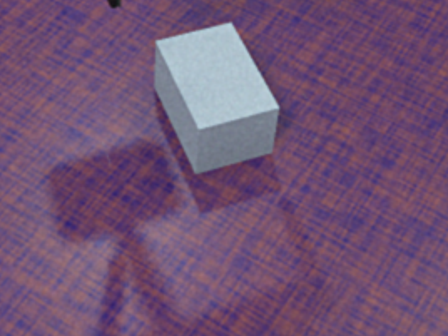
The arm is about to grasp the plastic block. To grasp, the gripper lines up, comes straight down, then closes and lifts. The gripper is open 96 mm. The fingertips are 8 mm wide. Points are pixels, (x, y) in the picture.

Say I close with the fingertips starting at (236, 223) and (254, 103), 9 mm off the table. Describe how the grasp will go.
A finger hits the plastic block on the way in.
